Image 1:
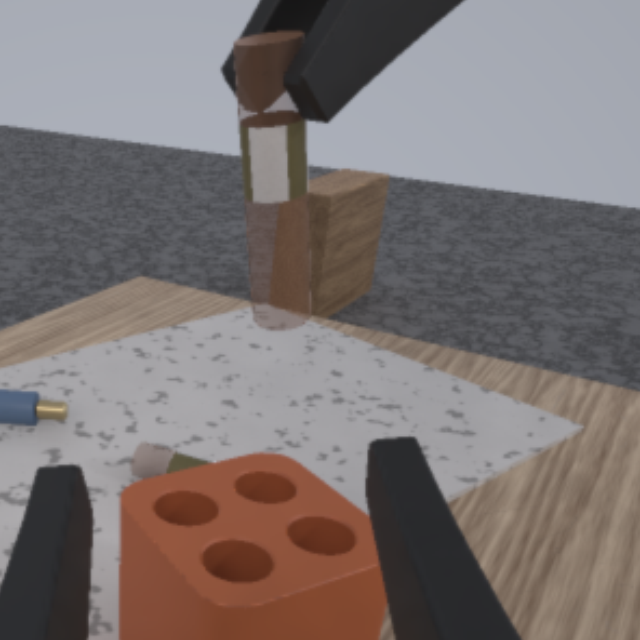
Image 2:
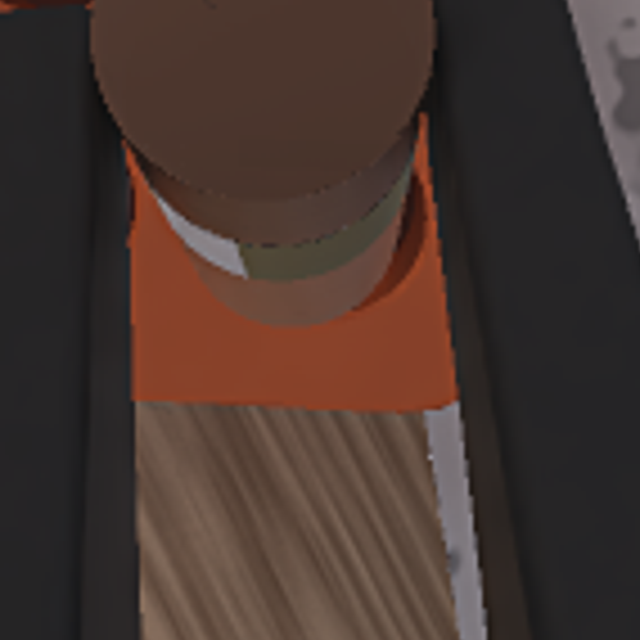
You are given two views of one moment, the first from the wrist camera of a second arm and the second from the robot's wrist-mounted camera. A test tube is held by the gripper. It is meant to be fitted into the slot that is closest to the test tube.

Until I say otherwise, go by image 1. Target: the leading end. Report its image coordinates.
x=282, y=318
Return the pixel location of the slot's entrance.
x=265, y=485
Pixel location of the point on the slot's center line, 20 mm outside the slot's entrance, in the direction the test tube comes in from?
x=272, y=422
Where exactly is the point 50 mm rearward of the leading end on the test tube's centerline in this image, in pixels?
x=271, y=104
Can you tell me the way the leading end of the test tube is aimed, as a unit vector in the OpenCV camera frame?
[0.14, 0.82, 0.55]
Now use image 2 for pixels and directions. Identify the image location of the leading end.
x=290, y=221
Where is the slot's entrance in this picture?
x=326, y=215
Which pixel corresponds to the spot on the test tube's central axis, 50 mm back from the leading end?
x=269, y=85
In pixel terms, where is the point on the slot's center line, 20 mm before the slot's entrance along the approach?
x=327, y=231
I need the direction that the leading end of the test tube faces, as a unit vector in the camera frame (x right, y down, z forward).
[0.12, 0.23, 0.96]
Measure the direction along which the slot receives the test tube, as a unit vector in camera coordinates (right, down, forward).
[0.11, 0.04, 0.99]
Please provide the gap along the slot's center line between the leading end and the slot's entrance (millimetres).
50.4 mm
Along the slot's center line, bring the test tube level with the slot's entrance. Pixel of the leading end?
x=297, y=182
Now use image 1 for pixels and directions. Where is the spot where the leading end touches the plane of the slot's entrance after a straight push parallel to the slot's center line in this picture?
x=262, y=492
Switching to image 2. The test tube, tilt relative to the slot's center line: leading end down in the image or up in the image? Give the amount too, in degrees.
Down, 11°
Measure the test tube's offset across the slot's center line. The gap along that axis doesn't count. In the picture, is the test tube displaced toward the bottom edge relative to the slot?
No
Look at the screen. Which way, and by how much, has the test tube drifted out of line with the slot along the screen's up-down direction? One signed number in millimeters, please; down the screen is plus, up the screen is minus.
-2.8 mm
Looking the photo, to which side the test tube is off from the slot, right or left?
Left
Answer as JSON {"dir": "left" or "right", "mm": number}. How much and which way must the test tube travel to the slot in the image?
{"dir": "right", "mm": 2.5}
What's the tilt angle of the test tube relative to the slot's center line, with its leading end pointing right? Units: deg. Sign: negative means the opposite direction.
0
